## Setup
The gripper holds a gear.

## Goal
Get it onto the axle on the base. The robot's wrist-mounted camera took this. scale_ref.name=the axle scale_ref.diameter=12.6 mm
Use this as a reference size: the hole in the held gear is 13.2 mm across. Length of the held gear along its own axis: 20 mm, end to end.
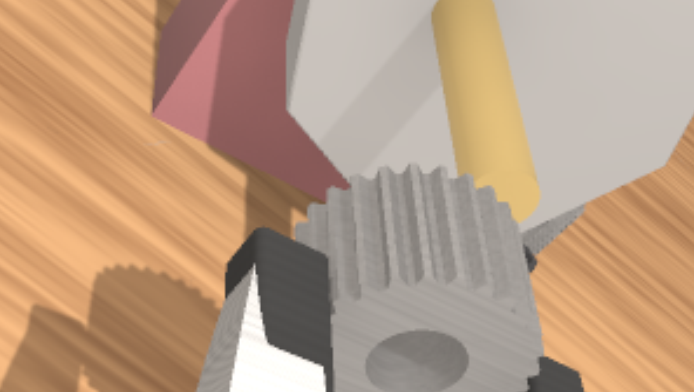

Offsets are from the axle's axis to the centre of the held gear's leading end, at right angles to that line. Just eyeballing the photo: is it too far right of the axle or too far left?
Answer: It's too far left.
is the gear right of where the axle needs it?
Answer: no
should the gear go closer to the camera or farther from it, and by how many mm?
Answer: farther from the camera, 15.9 mm
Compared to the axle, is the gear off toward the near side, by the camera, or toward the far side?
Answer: Toward the near side, 15.9 mm.
